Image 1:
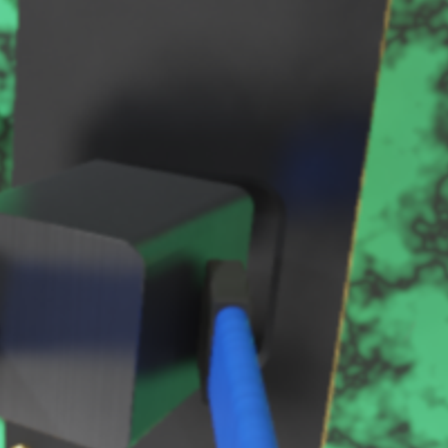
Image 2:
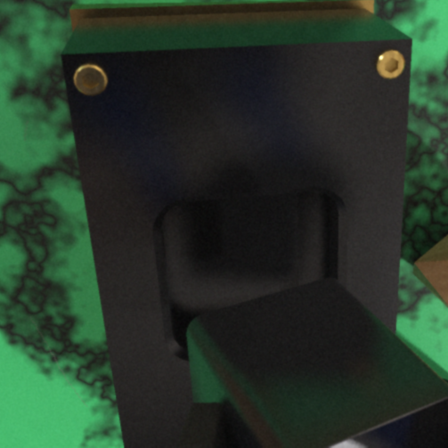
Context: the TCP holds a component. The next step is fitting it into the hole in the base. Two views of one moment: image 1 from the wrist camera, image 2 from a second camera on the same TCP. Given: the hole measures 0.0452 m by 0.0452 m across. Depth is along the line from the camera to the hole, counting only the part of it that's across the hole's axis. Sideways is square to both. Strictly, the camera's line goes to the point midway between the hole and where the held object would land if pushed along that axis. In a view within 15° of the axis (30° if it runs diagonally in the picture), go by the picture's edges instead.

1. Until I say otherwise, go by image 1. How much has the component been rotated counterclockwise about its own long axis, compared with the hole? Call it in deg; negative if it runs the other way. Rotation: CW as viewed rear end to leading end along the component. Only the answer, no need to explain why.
0

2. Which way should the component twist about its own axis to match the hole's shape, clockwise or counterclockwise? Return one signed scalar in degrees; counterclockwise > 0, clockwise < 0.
0

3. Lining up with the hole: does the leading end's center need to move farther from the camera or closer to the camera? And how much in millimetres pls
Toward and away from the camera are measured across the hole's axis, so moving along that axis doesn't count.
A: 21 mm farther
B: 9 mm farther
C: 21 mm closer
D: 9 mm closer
B

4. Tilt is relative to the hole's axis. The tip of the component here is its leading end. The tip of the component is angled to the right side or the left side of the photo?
It is angled to the right side.

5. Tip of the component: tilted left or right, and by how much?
Right by 16°
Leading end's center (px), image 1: (158, 262)
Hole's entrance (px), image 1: (171, 272)
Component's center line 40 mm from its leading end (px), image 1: (58, 318)
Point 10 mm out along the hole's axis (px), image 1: (164, 286)
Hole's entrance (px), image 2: (255, 278)
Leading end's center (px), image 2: (269, 362)
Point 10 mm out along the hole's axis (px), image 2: (260, 299)
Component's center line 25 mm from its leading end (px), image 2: (319, 429)
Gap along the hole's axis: 23 mm
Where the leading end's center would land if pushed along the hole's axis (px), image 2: (257, 310)
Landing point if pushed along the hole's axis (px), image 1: (174, 231)

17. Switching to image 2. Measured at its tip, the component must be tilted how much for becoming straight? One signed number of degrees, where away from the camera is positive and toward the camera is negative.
+4°

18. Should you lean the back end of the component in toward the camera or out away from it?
toward
